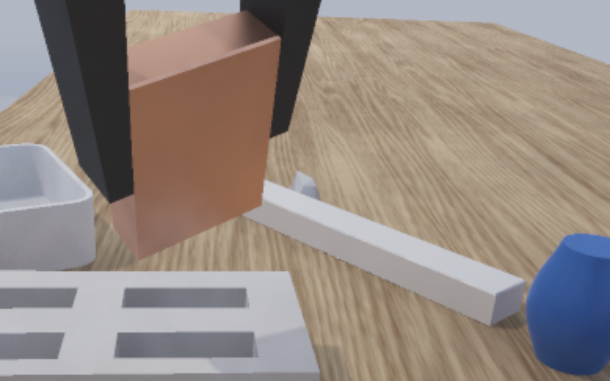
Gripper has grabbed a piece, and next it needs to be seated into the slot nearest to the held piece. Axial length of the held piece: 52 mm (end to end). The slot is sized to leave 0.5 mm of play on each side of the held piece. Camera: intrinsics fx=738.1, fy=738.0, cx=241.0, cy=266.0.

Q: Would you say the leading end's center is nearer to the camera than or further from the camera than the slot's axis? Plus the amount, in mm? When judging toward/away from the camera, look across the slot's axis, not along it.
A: 6.0 mm further
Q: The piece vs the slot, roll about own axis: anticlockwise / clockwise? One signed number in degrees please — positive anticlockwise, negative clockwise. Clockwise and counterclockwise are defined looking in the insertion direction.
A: 32
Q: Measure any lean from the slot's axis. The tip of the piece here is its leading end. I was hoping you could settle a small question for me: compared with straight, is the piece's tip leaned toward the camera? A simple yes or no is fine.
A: No
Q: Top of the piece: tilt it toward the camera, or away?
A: Away
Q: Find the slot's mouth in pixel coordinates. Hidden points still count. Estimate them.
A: [186, 344]
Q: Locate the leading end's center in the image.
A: [189, 218]
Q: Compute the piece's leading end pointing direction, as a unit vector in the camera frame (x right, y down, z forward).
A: [-0.06, 0.65, 0.76]
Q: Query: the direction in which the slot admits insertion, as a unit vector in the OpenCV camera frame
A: [-0.04, 0.91, 0.42]
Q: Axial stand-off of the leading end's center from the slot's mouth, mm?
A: 34.9 mm
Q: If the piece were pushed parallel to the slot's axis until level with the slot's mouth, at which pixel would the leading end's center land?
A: [188, 333]
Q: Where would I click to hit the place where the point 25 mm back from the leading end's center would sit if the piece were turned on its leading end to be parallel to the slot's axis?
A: [189, 124]
